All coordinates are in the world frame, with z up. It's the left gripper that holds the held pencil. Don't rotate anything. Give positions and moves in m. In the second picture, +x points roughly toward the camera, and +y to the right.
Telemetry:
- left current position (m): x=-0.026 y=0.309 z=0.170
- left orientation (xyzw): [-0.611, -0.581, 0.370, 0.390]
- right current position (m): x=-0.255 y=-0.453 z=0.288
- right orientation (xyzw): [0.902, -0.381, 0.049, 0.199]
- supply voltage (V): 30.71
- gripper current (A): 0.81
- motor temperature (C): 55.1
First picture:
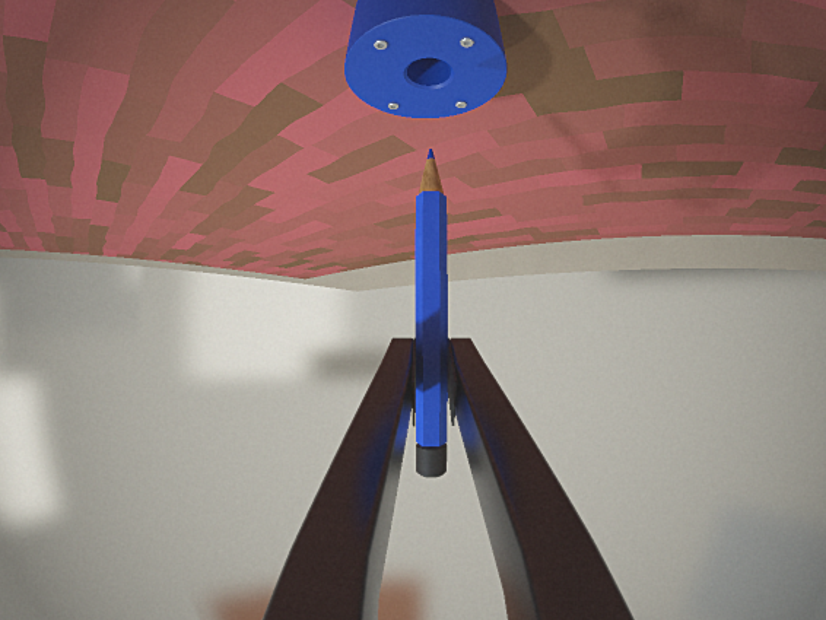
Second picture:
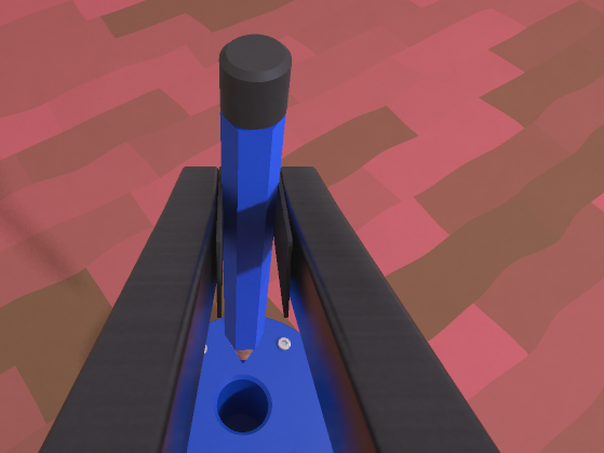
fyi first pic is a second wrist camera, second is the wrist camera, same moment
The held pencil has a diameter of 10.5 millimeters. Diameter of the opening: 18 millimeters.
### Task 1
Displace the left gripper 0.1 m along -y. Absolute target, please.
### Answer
x=-0.026 y=0.209 z=0.170
